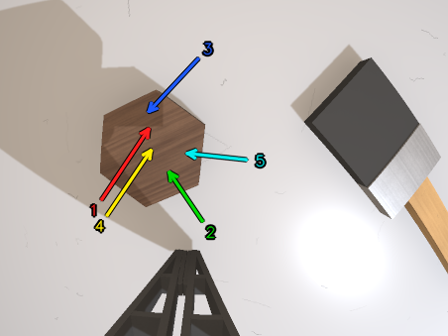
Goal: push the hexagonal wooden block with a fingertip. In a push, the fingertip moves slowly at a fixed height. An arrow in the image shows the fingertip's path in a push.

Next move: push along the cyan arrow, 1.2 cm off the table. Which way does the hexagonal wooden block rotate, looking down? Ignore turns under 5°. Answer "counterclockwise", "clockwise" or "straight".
straight
